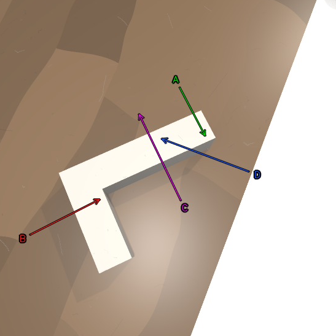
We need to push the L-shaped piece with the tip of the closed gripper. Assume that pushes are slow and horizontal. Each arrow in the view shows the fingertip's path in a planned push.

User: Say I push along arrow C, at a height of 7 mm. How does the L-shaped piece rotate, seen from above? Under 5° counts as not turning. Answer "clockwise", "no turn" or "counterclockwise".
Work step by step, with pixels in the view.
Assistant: The push goes from (180, 200) to (139, 114).
In the view, it goes mostly up.
The center of mass is at (128, 181).
The push's line passes right of the center of mass.
Pushing up, right of the center of mass, turns it counterclockwise.
Answer: counterclockwise
